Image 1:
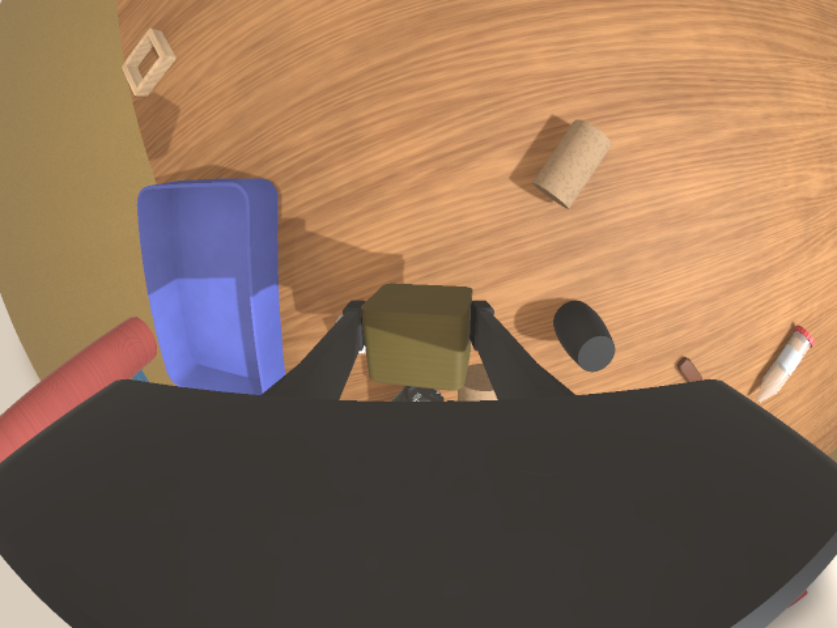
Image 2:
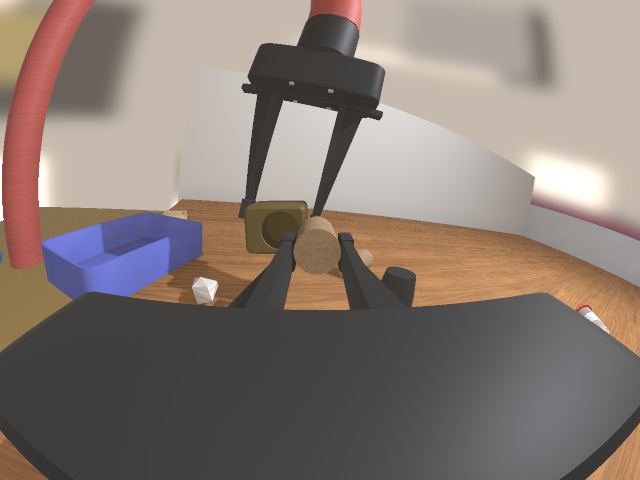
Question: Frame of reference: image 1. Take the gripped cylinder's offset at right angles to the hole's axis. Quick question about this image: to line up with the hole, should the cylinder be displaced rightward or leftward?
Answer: It should be displaced leftward.
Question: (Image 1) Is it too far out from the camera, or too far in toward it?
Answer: Too far in toward the camera, 1.6 mm.
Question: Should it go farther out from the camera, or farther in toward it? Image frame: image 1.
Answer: Farther out from the camera, 1.6 mm.
